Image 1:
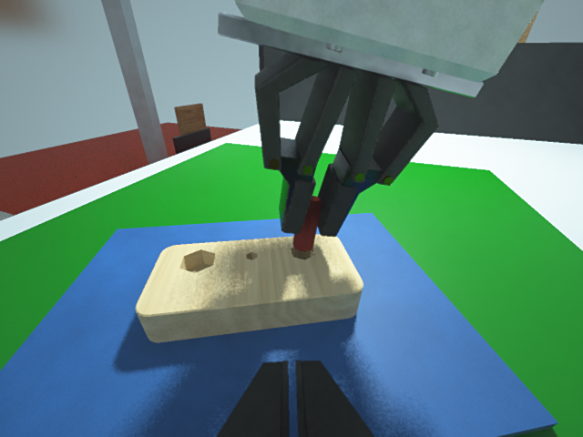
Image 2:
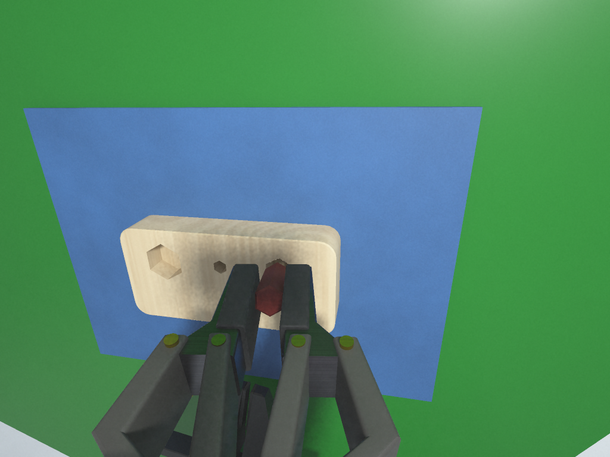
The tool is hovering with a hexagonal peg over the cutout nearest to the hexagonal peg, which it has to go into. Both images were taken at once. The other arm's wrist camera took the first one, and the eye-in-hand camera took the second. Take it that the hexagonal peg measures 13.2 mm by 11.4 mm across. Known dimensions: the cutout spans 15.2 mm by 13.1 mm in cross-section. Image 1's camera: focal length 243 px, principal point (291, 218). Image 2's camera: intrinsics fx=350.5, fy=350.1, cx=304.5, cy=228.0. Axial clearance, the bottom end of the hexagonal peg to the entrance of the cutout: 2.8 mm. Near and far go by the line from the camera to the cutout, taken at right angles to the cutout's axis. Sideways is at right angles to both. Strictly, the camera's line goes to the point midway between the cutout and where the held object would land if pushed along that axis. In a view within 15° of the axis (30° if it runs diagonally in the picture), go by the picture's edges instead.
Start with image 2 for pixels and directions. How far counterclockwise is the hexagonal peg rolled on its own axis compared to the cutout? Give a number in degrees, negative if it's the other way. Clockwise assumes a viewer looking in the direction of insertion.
0.4
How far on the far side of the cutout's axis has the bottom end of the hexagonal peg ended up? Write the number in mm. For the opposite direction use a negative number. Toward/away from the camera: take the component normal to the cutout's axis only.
-0.1
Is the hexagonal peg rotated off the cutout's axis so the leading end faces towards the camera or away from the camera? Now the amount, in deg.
Away, 15.1°
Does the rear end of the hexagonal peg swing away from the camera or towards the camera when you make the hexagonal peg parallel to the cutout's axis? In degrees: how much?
Away, 15.1°
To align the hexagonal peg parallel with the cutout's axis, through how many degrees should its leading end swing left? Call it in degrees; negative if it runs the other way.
-3.5
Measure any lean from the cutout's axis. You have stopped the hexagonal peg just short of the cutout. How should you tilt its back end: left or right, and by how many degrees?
Left, 3.5°
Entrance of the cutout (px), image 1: (302, 251)
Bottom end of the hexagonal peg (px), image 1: (302, 247)
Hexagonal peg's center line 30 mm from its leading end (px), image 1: (311, 201)
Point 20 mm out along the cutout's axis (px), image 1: (303, 224)
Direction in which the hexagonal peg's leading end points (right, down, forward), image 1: [-0.15, 0.94, 0.30]
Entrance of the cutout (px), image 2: (279, 272)
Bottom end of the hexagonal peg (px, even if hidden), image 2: (277, 274)
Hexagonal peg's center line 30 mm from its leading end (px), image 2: (270, 299)
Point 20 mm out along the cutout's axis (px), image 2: (267, 295)
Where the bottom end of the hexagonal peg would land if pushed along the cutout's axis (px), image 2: (279, 272)
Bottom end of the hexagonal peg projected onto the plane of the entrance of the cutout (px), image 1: (302, 251)
